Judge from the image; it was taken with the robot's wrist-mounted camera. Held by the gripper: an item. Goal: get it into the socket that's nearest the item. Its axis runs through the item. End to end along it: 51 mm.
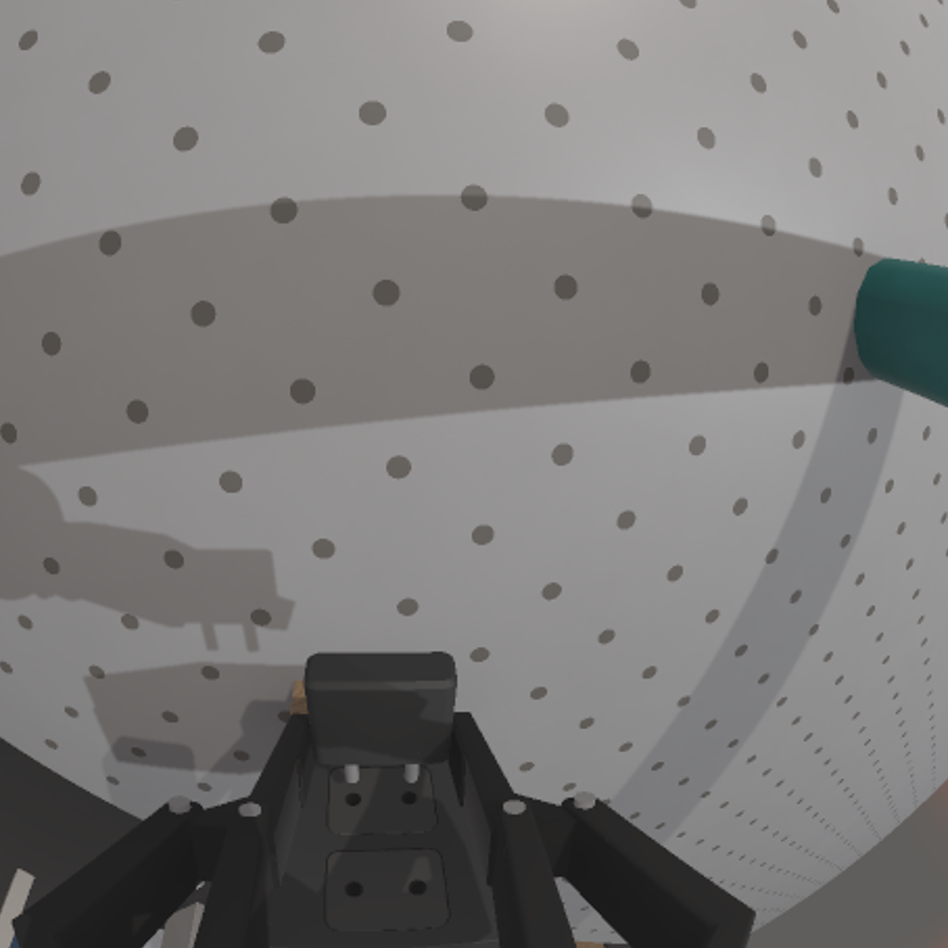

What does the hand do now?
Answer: It's lined up and straight, so guide it straight in.
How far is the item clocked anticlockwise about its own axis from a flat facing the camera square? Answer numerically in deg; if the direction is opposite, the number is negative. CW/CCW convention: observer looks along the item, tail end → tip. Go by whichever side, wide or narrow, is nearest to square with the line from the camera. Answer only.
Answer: 0.0
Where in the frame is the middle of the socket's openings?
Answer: [381, 798]
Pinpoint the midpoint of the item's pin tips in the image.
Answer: [381, 778]
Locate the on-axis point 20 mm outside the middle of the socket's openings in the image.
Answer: [381, 765]
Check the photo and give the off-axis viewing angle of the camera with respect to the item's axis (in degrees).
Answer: 35.3
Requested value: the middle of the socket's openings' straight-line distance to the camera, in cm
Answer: 19.2 cm
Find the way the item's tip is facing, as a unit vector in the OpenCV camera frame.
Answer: [0.00, 0.91, 0.42]
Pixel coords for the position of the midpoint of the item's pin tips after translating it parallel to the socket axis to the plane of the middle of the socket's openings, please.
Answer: [381, 798]
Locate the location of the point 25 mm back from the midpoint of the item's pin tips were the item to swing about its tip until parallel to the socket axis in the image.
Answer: [382, 730]
